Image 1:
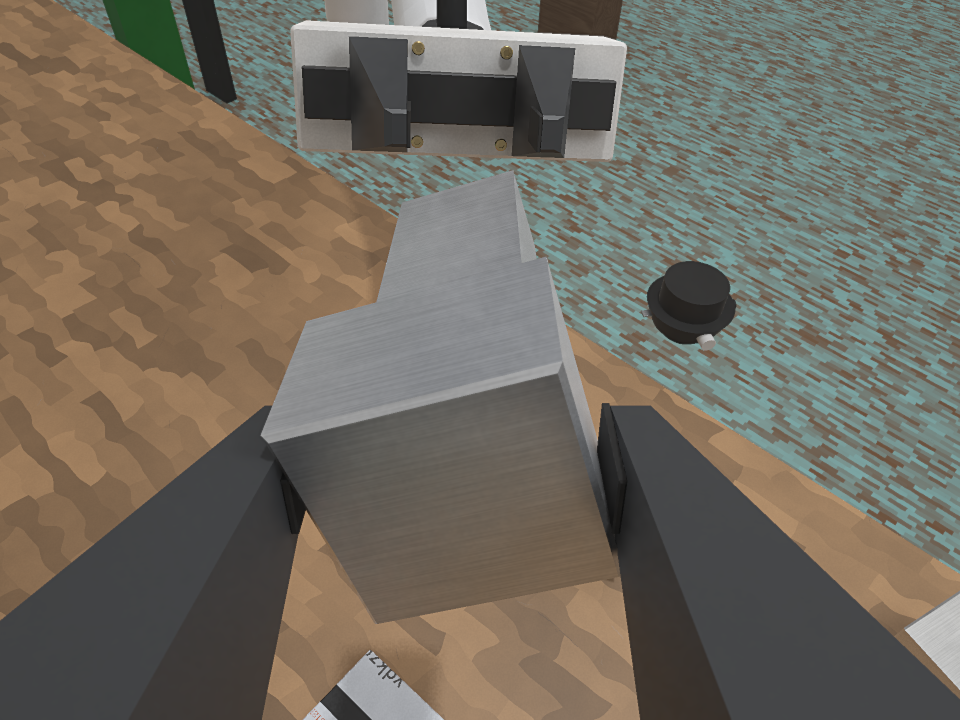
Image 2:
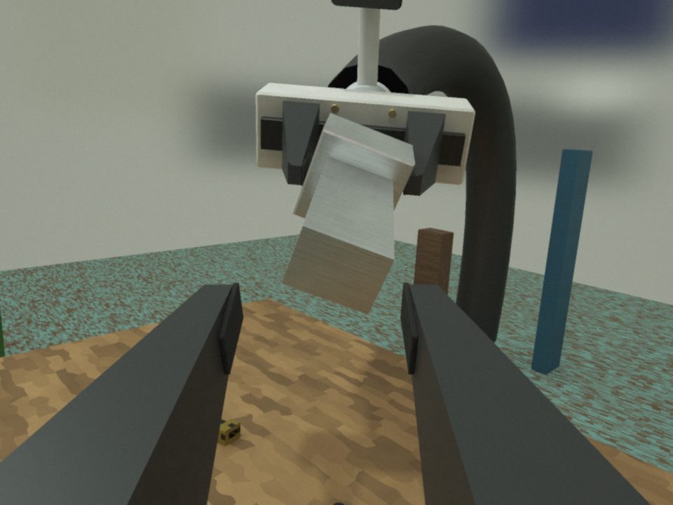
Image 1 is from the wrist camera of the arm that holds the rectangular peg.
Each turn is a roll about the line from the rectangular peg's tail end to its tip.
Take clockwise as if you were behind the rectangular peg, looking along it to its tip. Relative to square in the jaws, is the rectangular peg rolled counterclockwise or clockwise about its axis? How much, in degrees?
Counterclockwise, 17°
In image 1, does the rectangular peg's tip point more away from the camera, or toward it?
Away
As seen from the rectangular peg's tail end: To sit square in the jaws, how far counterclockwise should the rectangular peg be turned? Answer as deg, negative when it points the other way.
-17
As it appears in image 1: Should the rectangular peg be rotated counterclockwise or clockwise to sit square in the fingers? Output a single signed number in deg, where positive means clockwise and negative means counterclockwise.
+17
